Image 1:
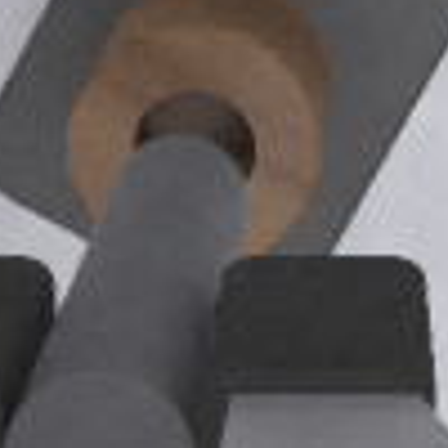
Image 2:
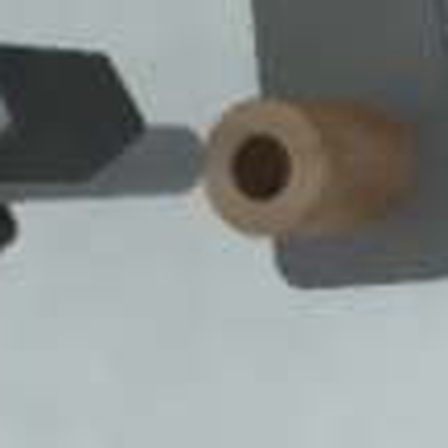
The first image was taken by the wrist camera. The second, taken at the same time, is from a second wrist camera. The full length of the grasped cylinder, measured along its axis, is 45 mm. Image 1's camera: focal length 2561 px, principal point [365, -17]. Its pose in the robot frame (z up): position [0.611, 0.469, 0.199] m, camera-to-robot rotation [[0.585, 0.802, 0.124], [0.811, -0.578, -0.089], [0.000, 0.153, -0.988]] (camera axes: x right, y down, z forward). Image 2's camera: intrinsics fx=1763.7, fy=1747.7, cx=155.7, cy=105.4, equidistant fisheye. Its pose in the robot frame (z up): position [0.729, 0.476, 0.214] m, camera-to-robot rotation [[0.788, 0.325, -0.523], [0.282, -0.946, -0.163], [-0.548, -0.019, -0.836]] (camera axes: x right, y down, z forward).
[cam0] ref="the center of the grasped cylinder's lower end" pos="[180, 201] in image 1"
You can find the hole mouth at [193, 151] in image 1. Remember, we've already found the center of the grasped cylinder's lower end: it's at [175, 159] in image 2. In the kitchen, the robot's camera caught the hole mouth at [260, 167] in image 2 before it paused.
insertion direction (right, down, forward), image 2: [0.55, 0.02, 0.84]
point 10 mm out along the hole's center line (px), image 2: [215, 168]
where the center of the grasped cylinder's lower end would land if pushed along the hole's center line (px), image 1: [199, 135]

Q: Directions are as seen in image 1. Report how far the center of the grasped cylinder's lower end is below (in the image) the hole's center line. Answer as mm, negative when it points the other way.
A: -1

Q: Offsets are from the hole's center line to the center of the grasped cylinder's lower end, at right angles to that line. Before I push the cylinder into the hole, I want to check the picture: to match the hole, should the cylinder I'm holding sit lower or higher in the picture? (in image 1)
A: lower
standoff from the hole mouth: 18 mm
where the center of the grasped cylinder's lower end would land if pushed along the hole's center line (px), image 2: [258, 158]

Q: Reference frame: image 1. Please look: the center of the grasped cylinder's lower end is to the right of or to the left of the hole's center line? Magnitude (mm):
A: 0 mm

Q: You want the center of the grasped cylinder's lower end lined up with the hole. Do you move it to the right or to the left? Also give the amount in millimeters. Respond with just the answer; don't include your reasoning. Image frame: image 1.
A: 0 mm

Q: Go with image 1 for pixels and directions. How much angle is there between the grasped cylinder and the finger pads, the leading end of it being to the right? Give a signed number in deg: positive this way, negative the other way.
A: 0
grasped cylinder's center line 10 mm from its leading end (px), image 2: [122, 160]
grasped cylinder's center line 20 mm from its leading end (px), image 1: [150, 295]
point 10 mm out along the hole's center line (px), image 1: [182, 186]
